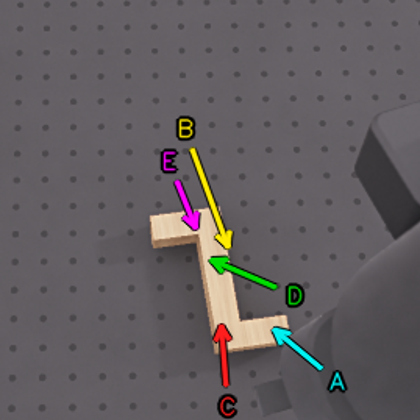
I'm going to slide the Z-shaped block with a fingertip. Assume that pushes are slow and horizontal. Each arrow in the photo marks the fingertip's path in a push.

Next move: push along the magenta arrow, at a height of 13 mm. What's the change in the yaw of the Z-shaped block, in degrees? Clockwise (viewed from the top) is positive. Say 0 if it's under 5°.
0

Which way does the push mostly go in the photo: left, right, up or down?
down

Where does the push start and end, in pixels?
From [177, 182] to [195, 227]
